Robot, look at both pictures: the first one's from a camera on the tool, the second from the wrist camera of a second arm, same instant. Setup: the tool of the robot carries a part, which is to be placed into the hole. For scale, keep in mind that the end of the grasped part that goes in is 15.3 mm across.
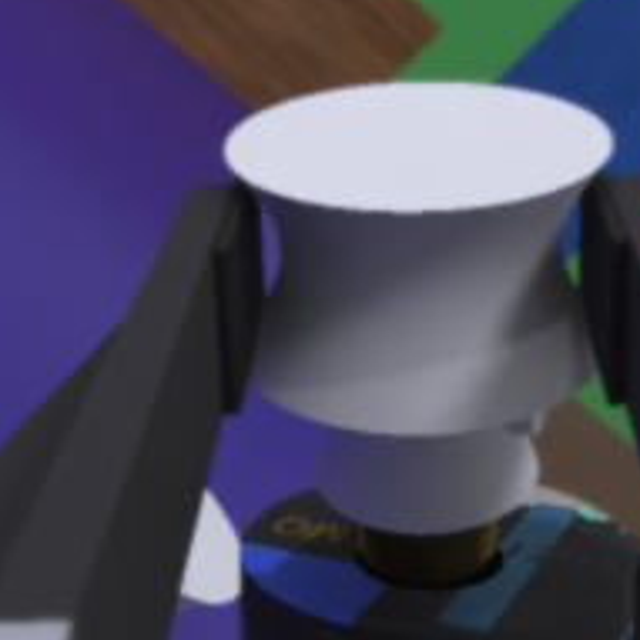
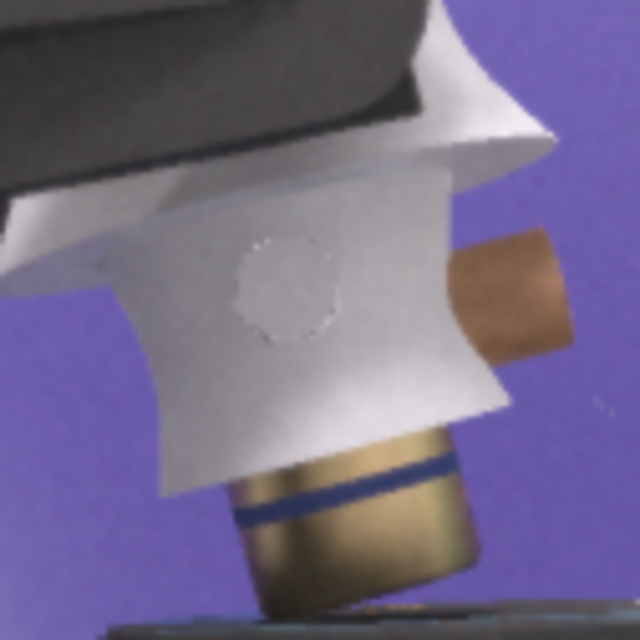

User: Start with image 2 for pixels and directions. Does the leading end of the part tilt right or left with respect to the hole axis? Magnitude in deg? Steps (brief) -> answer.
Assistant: Leading end at (373, 589)
20 mm back along its center line: (294, 296)
If it were straight, that would be at (363, 288)
The difference has a component of 68.6 px left
At about 15.18 px/mm, that's 68.6 / 15.18 = 4.5 mm
Its rear end leans asin(4.5 / 20) = 13° that way, so its leading end points right
So: right, 13°
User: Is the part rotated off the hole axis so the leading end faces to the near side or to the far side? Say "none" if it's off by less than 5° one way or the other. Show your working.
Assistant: If it were straight, the part would be seen about 88° from end-on
It's seen about 85° from end-on
Its rear end leans 88 - 85 = 3° to the near side, so its leading end points to the far side
So: none
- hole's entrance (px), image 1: (430, 557)
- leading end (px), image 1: (427, 541)
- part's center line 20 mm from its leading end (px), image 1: (424, 379)
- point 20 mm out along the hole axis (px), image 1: (433, 379)
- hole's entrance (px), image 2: (376, 617)
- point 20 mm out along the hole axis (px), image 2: (365, 315)
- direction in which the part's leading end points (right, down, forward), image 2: [0.26, 0.96, 0.07]
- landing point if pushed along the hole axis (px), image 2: (374, 617)
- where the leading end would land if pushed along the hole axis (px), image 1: (427, 557)
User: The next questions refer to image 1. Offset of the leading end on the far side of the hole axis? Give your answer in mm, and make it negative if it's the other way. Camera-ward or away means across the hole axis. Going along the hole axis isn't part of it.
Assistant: 0.0
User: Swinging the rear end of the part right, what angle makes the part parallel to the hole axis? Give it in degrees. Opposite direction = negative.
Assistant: 2
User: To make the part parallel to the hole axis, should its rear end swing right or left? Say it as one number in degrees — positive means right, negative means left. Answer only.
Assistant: 2
